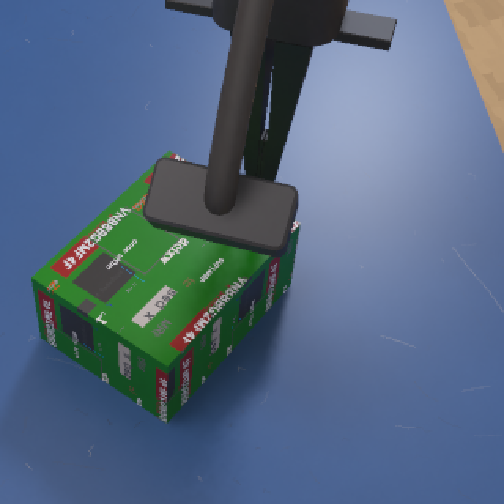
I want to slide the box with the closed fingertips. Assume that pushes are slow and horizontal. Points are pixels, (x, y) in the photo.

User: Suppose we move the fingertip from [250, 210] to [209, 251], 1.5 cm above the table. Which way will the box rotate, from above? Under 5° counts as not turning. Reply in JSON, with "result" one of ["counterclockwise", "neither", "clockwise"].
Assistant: {"result": "neither"}
